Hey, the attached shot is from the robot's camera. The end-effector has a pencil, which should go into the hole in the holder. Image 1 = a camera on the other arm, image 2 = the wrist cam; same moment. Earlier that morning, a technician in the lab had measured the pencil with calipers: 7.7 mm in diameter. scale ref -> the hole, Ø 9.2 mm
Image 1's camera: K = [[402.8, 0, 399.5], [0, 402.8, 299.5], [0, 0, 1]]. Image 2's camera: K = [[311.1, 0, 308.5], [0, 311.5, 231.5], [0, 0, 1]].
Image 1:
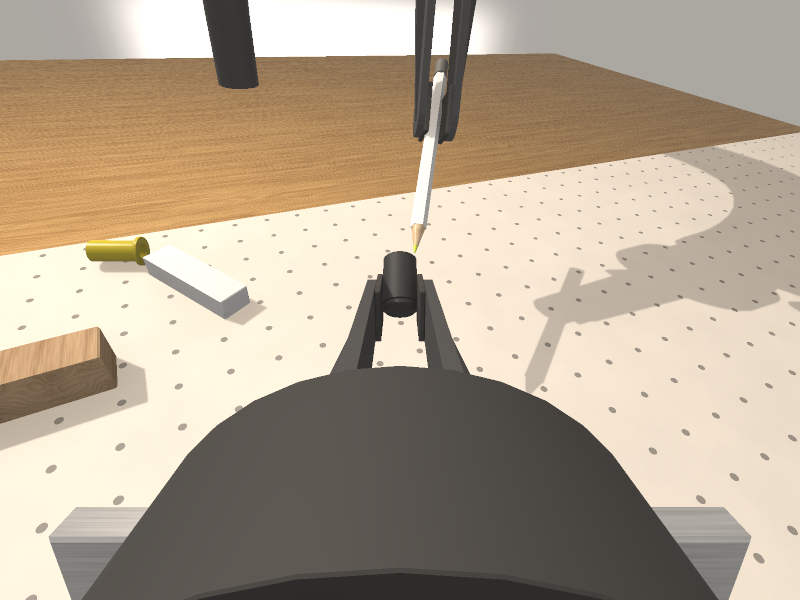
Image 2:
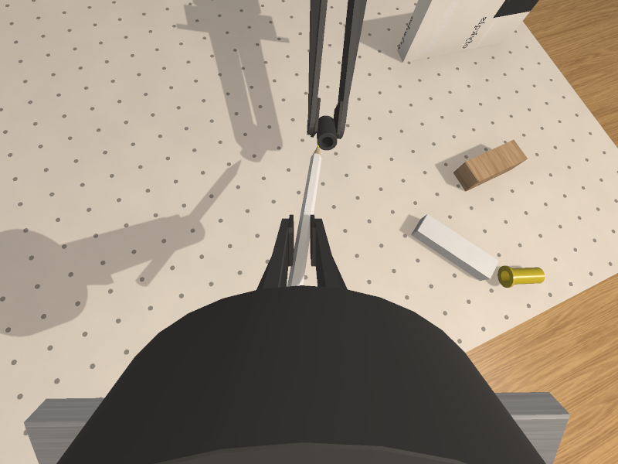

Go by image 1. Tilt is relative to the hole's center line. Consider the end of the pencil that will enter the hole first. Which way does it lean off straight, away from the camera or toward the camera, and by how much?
Toward the camera, 2°
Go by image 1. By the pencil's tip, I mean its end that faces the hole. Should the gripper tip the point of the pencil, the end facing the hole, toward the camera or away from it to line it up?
Away from it
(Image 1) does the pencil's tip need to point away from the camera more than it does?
yes
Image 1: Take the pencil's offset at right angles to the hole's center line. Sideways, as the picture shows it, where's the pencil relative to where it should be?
Too far right
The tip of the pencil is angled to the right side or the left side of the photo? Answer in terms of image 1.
It is angled to the left side.
